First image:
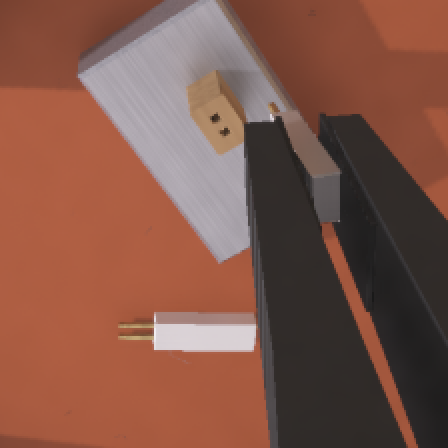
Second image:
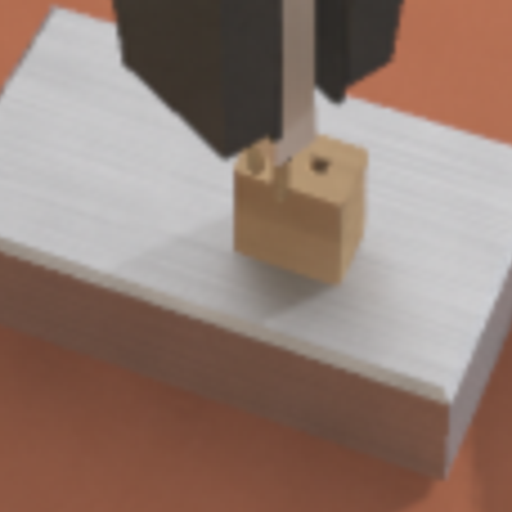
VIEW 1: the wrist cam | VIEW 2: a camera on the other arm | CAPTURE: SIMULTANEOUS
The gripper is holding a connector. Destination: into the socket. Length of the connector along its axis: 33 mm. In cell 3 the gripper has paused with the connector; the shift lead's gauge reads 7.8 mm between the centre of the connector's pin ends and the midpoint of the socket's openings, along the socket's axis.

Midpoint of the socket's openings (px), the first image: [221, 125]
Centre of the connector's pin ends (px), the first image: [271, 114]
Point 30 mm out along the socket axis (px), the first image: [239, 211]
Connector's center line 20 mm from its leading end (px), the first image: [301, 160]
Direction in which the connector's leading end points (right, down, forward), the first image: [-0.13, -0.33, 0.93]
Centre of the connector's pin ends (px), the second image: [268, 182]
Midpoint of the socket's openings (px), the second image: [300, 159]
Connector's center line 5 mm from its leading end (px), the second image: [267, 150]
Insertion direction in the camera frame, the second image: [0.07, 0.77, 0.63]
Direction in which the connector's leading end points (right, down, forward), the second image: [0.10, 0.70, 0.71]
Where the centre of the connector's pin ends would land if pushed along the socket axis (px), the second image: [267, 238]
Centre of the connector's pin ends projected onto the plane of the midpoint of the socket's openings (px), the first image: [265, 96]
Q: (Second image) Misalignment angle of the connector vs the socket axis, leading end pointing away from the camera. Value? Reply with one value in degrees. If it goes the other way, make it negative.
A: +7
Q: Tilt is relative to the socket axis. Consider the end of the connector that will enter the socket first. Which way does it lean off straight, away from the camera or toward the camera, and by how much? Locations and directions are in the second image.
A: Away from the camera, 7°
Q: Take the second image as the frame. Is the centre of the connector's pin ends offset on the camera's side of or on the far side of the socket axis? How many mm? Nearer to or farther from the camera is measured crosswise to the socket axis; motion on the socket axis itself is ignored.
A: 9.7 mm to the camera's side
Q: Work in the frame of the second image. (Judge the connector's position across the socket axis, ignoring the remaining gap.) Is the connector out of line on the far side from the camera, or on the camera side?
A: On the camera side, 9.7 mm.
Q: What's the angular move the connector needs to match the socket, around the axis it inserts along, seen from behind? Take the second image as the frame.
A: 29 degrees counterclockwise
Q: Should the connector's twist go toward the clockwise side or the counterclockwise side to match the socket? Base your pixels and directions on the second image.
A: counterclockwise
